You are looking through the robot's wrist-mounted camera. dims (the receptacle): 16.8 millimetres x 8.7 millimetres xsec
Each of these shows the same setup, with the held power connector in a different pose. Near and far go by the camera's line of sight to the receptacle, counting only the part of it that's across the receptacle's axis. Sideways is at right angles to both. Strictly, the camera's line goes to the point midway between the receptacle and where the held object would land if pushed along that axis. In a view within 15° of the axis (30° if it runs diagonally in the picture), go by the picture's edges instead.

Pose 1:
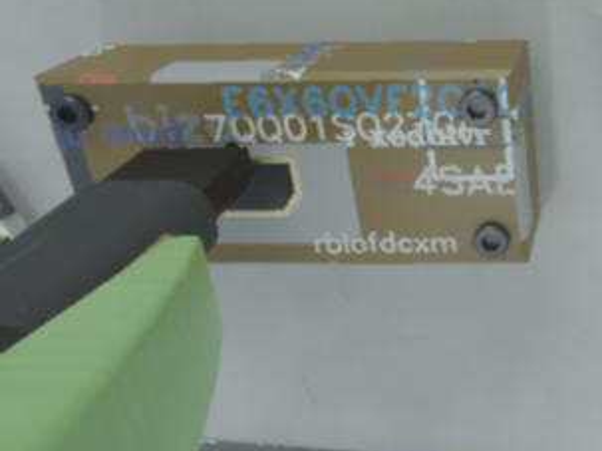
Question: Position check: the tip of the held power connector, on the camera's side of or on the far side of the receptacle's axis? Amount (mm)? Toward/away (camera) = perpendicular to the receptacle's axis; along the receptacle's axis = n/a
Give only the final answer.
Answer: Far side, 1.5 mm
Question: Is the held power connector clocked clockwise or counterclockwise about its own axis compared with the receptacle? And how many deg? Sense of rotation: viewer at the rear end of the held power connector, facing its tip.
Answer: 0°

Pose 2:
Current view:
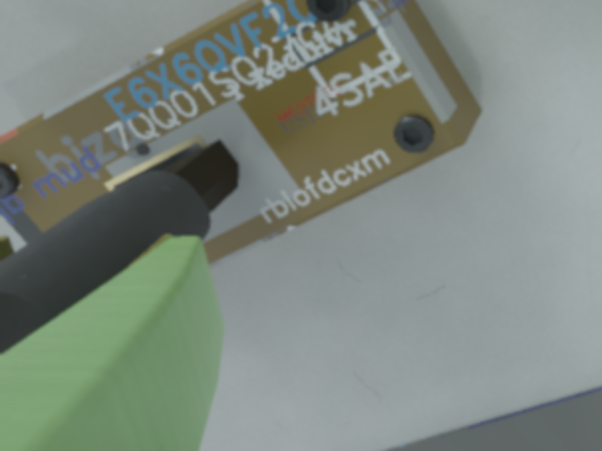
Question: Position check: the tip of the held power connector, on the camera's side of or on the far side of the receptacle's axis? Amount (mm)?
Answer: Camera's side, 3.8 mm
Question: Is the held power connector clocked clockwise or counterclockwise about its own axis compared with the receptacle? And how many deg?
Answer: 0°

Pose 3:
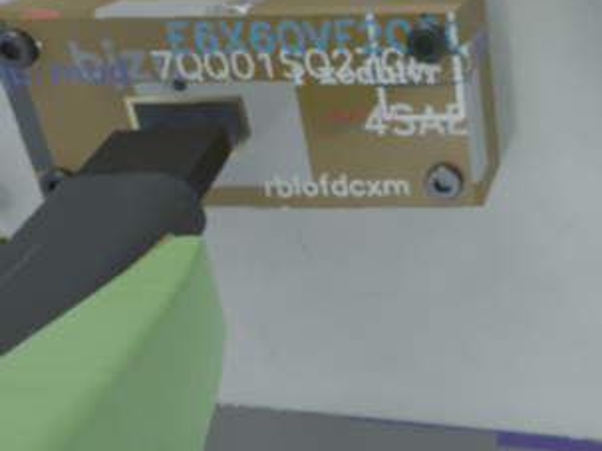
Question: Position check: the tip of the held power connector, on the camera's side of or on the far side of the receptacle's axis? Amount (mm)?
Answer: Far side, 1.2 mm
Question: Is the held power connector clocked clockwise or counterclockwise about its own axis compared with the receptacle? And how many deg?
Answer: 0°
